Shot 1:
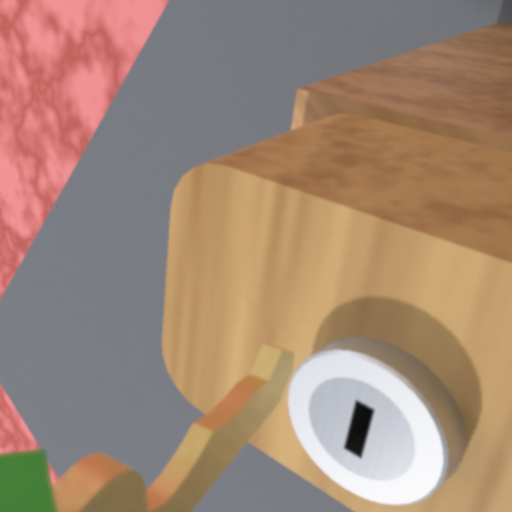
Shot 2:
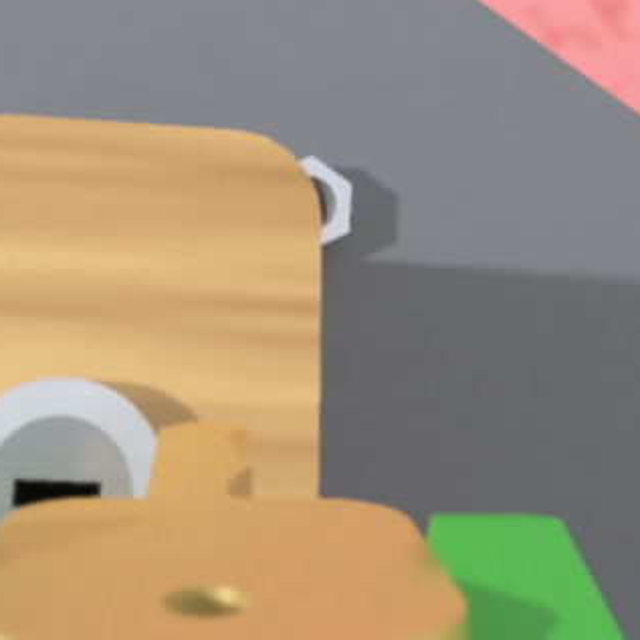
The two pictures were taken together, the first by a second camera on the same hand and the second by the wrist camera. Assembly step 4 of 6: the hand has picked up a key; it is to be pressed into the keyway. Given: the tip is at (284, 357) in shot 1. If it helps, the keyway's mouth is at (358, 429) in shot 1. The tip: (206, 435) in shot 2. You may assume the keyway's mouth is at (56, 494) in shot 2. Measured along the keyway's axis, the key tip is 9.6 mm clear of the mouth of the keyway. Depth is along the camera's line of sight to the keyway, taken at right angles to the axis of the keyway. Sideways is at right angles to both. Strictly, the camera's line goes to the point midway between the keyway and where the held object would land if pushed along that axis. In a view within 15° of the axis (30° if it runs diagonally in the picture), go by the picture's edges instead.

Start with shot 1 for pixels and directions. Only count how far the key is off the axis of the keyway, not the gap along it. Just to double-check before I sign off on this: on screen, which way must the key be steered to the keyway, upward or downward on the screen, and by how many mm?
Downward, 11.1 mm
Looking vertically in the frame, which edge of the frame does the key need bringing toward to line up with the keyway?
The bottom edge
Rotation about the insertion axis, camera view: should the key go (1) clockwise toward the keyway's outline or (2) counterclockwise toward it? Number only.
1
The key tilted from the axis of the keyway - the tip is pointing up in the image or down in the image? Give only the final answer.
up
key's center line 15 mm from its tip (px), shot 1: (213, 440)
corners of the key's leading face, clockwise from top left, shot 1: (275, 346), (294, 352), (293, 368), (274, 362)
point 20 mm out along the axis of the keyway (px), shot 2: (52, 515)
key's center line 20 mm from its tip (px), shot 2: (206, 492)
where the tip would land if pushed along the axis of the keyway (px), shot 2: (194, 432)
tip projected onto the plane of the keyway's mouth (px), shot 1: (333, 325)
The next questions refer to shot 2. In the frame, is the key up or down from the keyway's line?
It's up from the line in the frame.
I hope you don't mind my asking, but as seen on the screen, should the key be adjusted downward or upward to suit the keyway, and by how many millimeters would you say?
Downward, 5.3 mm
